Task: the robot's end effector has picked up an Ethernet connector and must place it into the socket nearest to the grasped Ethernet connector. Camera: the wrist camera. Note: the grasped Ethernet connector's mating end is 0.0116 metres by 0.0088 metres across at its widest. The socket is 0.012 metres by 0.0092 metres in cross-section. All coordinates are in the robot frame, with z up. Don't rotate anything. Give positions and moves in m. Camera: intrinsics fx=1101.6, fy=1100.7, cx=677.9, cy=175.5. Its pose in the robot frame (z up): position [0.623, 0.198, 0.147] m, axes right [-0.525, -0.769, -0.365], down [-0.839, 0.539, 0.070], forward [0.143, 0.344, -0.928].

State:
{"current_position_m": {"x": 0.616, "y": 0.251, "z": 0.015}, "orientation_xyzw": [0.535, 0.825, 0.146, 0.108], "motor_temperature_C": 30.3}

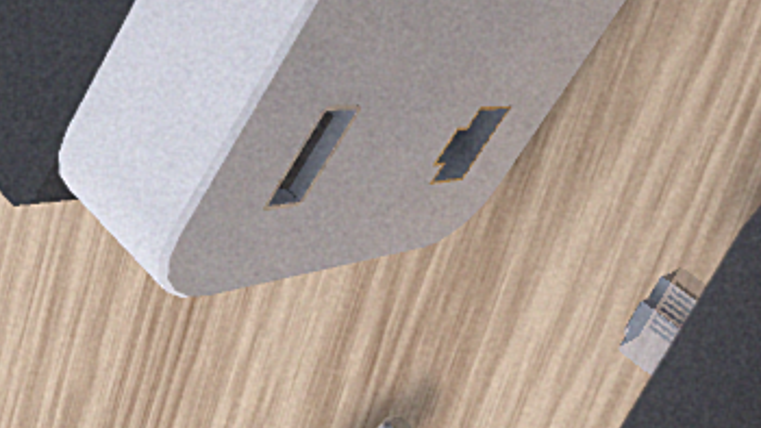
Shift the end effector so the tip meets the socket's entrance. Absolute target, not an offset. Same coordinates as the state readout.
{"x": 0.647, "y": 0.260, "z": 0.017}
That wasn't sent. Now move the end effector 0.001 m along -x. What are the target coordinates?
{"x": 0.615, "y": 0.251, "z": 0.015}
